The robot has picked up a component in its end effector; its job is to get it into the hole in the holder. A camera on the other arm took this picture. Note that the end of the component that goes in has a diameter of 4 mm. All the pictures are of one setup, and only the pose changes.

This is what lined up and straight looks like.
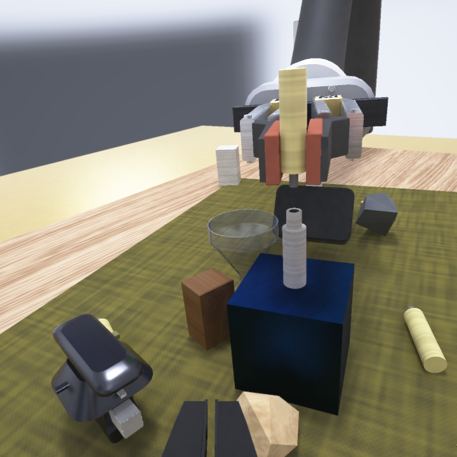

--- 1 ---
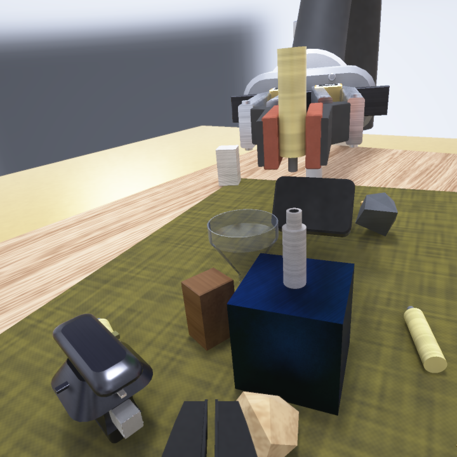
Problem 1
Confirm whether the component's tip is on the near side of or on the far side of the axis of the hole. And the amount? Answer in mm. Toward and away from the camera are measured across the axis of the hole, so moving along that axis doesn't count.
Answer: near side, 2 mm

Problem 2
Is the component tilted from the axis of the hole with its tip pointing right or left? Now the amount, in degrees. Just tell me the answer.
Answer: 0°

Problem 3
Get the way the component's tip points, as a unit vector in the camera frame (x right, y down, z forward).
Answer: [0.08, 0.91, 0.40]

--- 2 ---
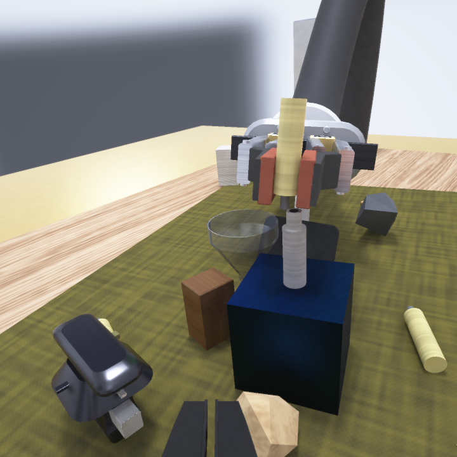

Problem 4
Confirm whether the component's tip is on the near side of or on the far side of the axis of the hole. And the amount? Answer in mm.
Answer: far side, 2 mm

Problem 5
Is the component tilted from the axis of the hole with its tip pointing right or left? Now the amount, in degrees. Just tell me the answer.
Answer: left, 6°

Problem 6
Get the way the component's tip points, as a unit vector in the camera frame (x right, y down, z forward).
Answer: [-0.04, 0.95, 0.31]

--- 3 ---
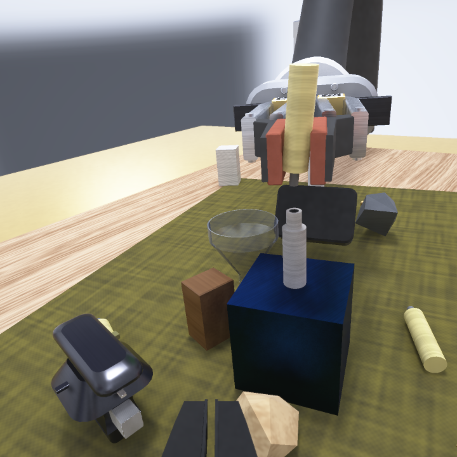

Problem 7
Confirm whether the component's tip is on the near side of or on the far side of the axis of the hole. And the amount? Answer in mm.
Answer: near side, 3 mm

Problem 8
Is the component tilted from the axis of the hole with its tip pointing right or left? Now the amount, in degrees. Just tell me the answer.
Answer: left, 5°

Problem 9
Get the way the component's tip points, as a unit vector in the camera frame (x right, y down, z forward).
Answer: [0.00, 0.88, 0.48]

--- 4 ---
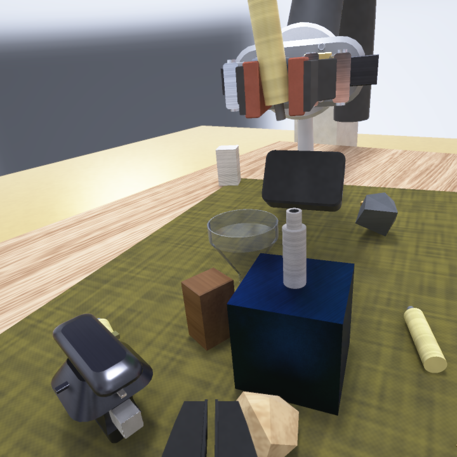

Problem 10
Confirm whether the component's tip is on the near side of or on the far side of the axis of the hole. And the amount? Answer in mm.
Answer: far side, 4 mm

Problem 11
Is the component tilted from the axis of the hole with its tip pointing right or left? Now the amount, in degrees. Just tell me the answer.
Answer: right, 8°

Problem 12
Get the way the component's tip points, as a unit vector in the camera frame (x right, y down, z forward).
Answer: [0.22, 0.90, 0.37]

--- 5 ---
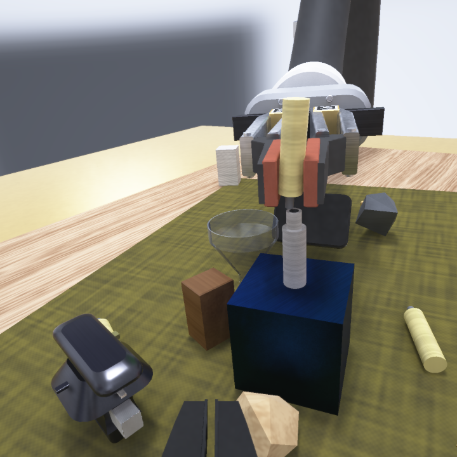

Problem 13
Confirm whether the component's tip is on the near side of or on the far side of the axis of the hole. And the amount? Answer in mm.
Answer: far side, 4 mm

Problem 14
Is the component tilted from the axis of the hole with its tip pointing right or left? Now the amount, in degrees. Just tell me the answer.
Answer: left, 4°

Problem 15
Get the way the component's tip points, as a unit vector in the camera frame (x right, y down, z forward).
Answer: [0.01, 0.91, 0.42]

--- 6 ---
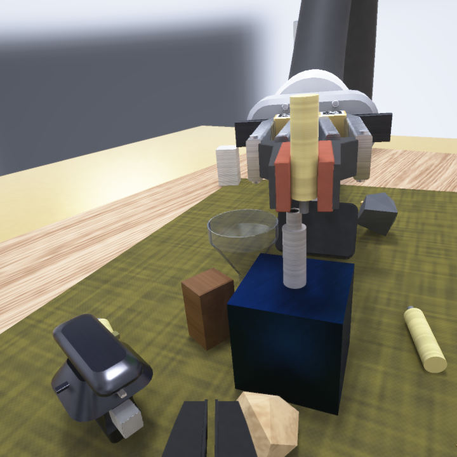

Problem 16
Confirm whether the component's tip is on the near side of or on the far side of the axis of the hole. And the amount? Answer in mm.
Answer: near side, 7 mm

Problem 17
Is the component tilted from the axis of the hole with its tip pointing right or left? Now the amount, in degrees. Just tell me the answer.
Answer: 0°

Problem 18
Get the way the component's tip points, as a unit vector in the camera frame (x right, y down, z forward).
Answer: [0.08, 0.91, 0.40]

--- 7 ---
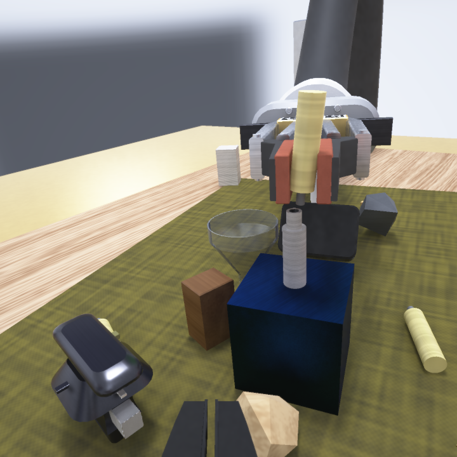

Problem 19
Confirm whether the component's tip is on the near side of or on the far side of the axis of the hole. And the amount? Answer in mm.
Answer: far side, 1 mm

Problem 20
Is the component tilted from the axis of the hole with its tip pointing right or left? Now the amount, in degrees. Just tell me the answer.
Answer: left, 6°

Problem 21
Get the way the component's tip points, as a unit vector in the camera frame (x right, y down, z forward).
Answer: [-0.02, 0.90, 0.43]
